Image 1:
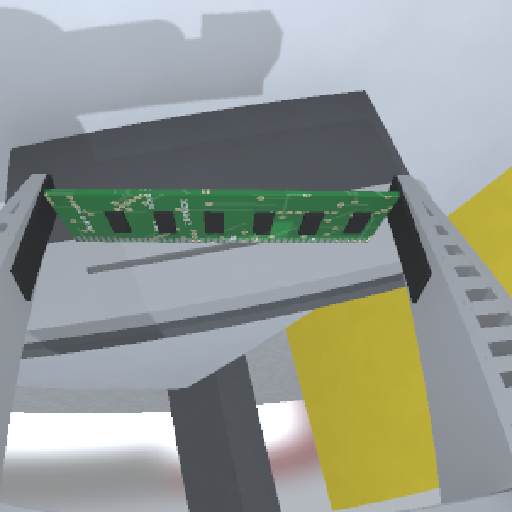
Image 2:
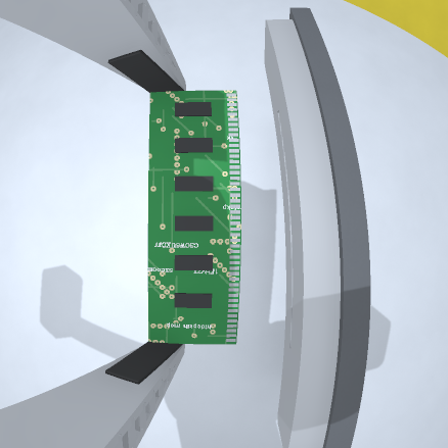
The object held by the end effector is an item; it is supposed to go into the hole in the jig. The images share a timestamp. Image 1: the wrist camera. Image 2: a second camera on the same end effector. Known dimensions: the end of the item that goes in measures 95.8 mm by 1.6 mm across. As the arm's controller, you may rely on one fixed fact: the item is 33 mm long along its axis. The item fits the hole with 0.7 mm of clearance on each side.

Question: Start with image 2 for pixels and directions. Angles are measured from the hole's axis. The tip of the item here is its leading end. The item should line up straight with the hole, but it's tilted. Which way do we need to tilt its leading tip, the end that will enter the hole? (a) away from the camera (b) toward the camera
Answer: b
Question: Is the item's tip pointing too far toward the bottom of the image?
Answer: Yes
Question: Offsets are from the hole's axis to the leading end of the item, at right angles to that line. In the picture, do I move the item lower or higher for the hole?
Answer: Move it lower in the picture.
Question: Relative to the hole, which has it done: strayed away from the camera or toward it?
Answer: toward
